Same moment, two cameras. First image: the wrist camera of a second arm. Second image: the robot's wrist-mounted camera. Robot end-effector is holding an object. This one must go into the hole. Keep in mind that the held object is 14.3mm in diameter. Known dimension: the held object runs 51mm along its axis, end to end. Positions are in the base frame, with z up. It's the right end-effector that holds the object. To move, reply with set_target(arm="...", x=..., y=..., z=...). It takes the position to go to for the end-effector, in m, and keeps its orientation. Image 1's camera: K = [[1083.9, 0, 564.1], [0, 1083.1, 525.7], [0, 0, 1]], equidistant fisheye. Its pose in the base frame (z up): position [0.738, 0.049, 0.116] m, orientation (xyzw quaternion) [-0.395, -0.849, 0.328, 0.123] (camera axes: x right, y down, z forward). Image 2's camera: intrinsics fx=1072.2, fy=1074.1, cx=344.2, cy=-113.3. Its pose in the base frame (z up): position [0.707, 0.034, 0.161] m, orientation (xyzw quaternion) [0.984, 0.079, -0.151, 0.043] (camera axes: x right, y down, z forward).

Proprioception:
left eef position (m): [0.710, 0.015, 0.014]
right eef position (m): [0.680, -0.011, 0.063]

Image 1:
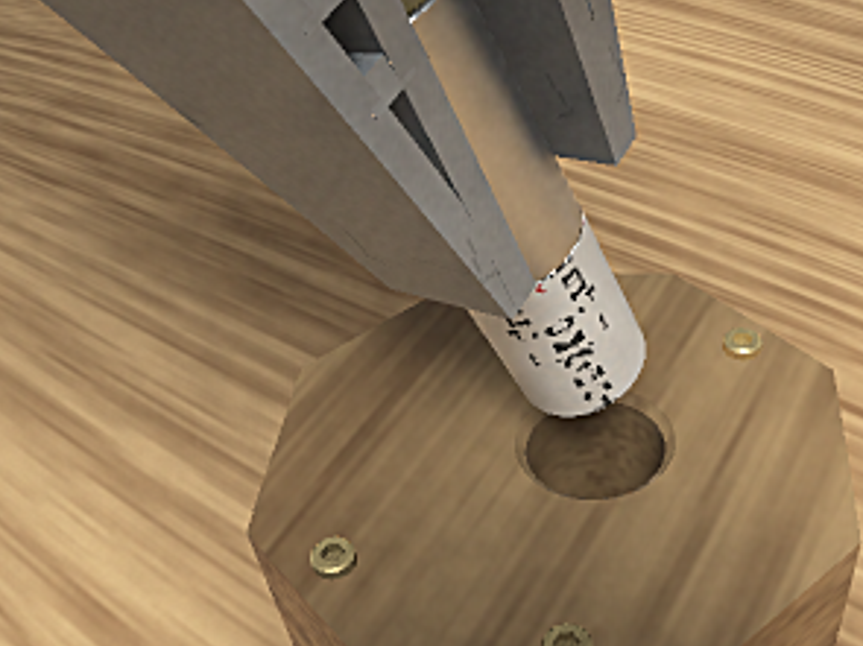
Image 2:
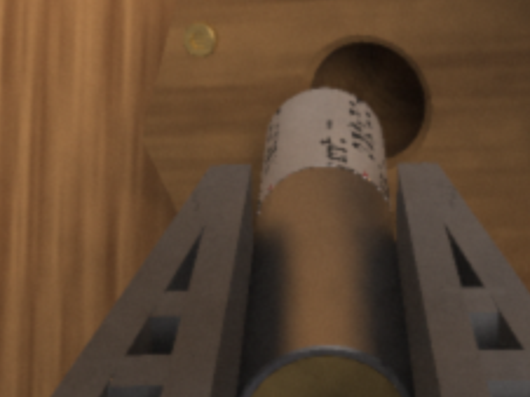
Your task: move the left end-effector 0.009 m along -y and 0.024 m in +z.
set_target(arm="left", x=0.710, y=0.006, z=0.038)

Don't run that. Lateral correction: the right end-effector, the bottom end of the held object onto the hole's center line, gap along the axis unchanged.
set_target(arm="right", x=0.682, y=-0.008, z=0.063)
